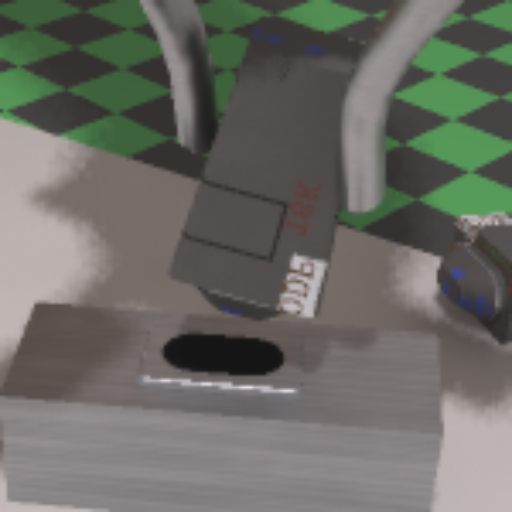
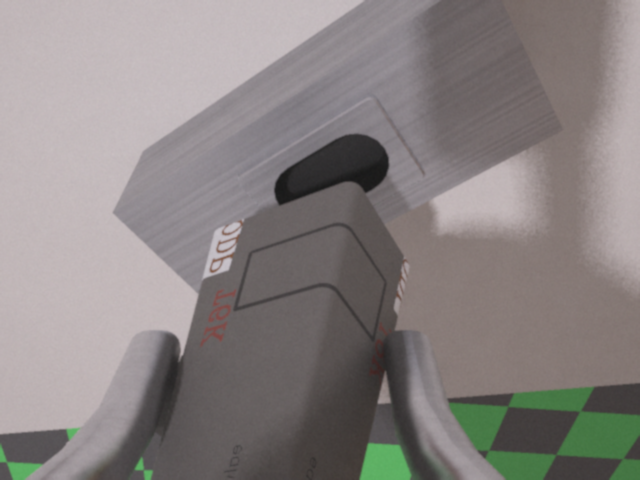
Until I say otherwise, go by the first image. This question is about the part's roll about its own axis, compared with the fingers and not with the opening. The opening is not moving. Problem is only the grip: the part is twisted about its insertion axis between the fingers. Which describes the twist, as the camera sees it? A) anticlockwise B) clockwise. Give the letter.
A

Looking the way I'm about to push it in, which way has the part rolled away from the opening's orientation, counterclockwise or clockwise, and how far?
Clockwise, 4.4°.

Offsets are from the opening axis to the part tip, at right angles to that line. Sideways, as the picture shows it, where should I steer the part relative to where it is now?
Further left

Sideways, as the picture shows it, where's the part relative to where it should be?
Too far right

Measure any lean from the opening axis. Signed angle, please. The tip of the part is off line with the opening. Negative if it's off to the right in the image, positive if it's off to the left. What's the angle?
10.4°

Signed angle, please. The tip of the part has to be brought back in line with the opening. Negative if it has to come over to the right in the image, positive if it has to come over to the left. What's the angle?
-10.4°

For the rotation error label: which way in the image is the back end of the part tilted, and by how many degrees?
Right, 10.4°
